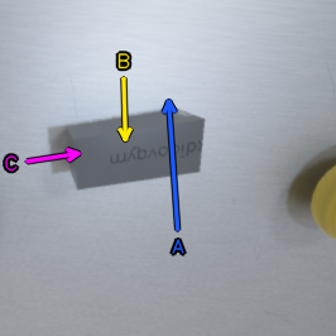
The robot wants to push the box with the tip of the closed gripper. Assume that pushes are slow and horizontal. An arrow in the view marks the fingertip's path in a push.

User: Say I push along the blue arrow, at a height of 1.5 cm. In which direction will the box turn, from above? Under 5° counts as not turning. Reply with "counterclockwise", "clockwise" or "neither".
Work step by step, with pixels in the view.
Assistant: The push goes from (177, 229) to (168, 101).
In the view, it goes mostly up.
The center of mass is at (128, 147).
The push's line passes right of the center of mass.
Pushing up, right of the center of mass, turns it counterclockwise.
Answer: counterclockwise
